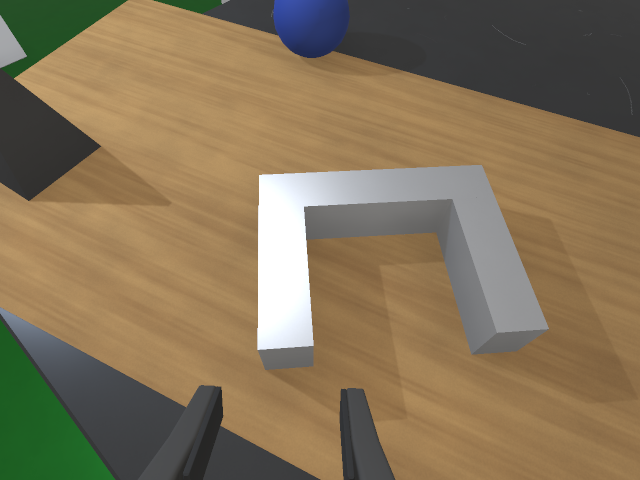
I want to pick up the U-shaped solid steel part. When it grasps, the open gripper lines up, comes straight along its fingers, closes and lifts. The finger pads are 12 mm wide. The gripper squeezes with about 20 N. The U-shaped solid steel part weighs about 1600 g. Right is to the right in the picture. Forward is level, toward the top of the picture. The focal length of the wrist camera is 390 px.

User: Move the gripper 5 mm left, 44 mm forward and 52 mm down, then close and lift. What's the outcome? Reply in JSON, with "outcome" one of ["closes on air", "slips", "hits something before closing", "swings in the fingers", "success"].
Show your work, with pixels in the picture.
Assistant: Open fingertips: [245, 326] and [321, 327]
Their height above the table: 9 mm
Way in: clear.
The fingers overlap it by 29 mm from their tips.
Width at the pads: 24 mm
Once gripped, the pads press on it head-on.
Weight: about 1600 g
Center of mass: [378, 242]
That's more twist than the pads can resist.
Answer: {"outcome": "swings in the fingers"}
